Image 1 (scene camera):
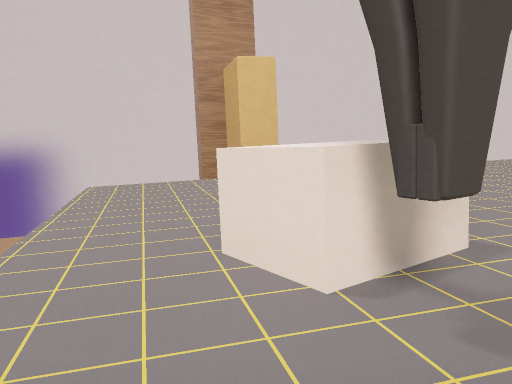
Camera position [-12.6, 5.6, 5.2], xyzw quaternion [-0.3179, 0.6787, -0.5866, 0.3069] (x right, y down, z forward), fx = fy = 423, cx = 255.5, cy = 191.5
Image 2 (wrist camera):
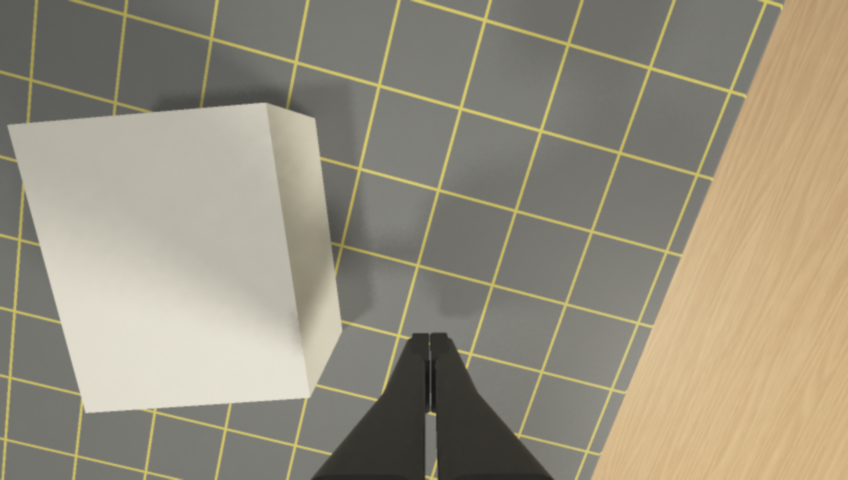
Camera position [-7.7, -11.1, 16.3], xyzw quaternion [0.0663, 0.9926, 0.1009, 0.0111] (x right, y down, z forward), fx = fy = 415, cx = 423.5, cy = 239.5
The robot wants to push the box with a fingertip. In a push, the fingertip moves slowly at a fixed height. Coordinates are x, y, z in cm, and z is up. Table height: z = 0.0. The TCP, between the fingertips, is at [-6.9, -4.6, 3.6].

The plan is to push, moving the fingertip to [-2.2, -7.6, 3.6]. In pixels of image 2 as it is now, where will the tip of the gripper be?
[272, 290]

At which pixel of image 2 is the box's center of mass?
[211, 250]

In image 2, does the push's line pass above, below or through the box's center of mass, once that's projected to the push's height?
Through it

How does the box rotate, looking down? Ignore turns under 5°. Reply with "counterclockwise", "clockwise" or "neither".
neither

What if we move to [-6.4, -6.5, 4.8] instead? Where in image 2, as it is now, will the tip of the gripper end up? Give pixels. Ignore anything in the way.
[404, 319]

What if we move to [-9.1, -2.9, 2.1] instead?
[494, 372]

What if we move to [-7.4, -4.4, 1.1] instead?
[443, 328]
